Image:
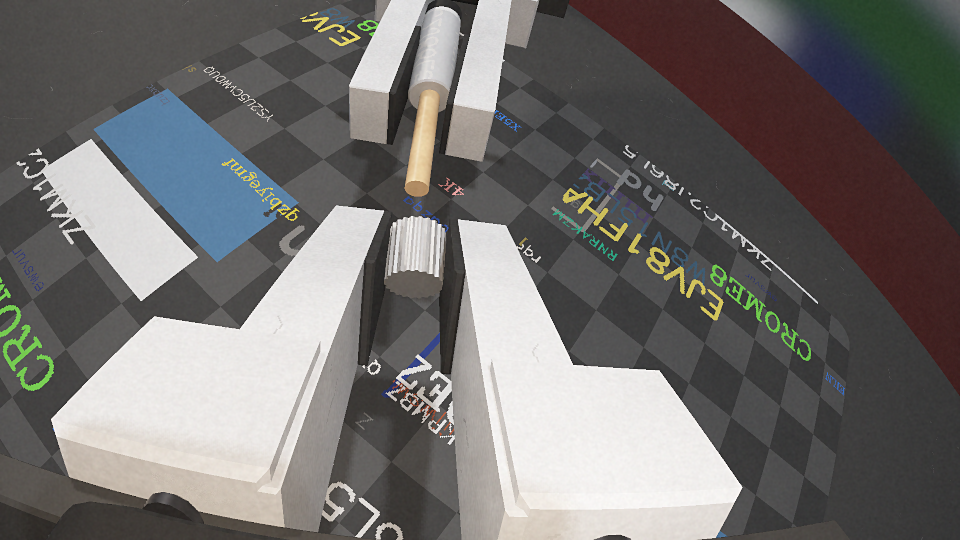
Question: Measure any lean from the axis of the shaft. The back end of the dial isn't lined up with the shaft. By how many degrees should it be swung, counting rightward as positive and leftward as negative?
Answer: -2°
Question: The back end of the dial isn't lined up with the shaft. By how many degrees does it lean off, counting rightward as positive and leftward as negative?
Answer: +2°
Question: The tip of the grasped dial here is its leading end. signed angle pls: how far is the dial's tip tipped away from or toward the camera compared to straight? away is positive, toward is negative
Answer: -3°
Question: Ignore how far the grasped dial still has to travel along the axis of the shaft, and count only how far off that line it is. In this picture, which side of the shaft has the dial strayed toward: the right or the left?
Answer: It has strayed toward the right.
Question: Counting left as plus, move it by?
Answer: 1.7 mm
